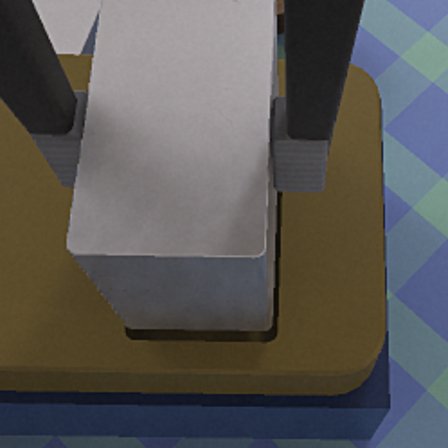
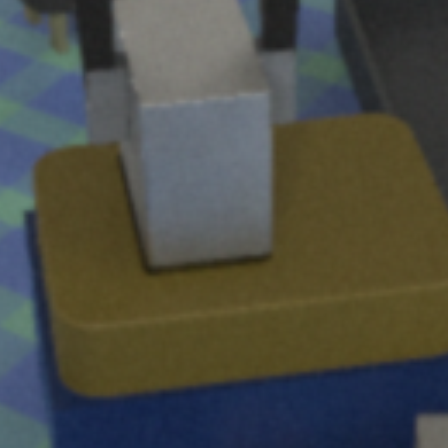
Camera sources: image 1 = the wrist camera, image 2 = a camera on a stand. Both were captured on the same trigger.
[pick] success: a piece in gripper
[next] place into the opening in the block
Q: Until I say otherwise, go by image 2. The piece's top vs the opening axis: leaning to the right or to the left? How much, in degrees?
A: 0°

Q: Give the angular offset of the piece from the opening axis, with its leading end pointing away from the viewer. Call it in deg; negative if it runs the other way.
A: -1

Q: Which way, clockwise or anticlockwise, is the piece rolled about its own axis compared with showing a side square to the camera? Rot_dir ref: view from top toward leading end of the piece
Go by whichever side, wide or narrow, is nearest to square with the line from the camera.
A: anticlockwise
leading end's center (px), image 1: (206, 211)
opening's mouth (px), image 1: (209, 221)
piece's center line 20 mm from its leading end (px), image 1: (195, 169)
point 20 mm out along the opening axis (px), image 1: (198, 178)
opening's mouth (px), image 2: (191, 204)
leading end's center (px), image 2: (193, 199)
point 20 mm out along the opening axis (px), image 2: (189, 135)
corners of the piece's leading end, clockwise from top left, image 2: (120, 149), (235, 136), (273, 253), (148, 267)
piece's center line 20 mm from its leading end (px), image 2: (191, 128)
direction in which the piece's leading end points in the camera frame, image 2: [0.03, 0.81, 0.58]
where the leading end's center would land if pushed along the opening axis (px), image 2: (194, 207)
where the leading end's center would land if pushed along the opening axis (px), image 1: (207, 216)
